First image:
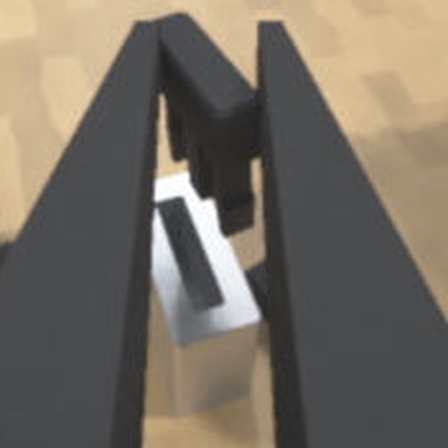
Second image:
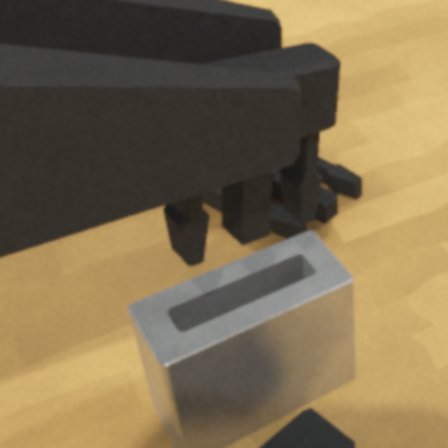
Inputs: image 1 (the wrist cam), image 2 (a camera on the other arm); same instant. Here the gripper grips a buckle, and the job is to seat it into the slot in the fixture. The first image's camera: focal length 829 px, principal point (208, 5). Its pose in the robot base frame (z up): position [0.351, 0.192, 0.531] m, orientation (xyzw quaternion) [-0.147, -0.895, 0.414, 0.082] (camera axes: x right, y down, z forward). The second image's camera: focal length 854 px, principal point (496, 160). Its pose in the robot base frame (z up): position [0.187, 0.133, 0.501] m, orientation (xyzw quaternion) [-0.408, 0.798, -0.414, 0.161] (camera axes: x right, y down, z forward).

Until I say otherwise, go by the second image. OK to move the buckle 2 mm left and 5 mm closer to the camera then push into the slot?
No. That move goes the wrong way. Tilt the buckle's upper end 7 degrees left and 5 degrees closer to the camera, pivoting on its lower end. Turn it 7 degrees clockwise, as seen from its upper end. Shift the buckle 2 mm left and 5 mm farther from the camera. Then guide it straight in.
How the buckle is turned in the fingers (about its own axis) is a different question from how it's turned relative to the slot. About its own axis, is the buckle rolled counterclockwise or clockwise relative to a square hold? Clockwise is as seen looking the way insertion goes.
Counterclockwise
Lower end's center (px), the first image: (210, 189)
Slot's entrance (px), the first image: (188, 250)
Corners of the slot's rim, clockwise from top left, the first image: (153, 201), (183, 193), (227, 304), (194, 314)
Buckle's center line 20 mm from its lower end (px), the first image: (204, 119)
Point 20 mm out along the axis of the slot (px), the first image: (189, 196)
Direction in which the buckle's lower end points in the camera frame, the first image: [0.06, 0.83, 0.55]
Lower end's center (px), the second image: (246, 233)
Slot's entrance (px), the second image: (244, 290)
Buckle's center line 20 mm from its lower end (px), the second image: (247, 145)
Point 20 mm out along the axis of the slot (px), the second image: (234, 221)
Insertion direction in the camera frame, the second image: [-0.08, 0.79, 0.61]
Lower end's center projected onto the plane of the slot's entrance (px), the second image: (255, 304)
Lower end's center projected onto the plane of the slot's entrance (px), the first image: (208, 243)
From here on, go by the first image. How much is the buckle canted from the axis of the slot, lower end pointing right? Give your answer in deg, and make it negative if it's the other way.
+5
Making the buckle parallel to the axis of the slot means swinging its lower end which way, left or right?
Left
